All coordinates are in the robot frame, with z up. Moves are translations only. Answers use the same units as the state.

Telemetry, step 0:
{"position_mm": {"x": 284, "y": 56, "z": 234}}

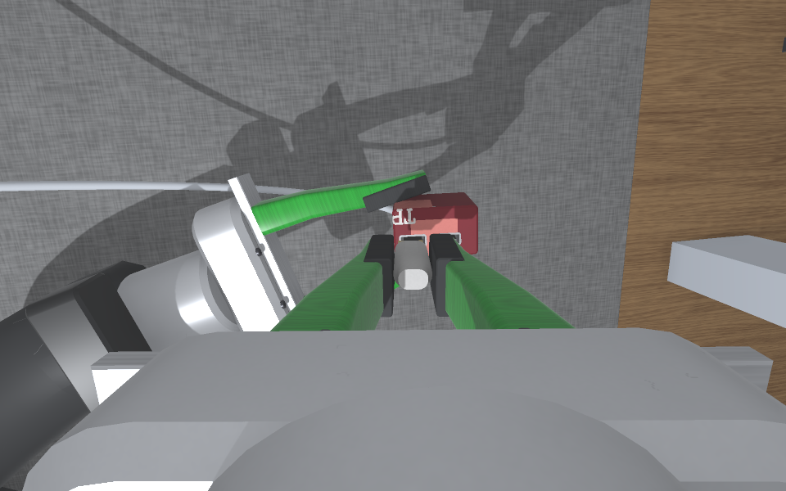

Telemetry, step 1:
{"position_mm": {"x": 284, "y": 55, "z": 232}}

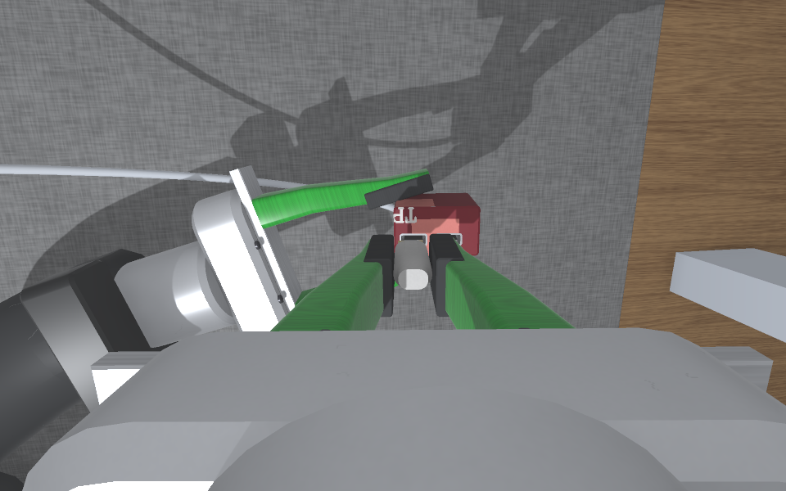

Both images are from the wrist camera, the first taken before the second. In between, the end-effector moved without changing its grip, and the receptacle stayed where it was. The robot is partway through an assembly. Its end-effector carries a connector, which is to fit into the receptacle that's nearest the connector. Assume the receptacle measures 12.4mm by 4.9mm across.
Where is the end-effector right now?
{"x": 284, "y": 55, "z": 232}
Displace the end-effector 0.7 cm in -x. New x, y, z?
{"x": 277, "y": 55, "z": 232}
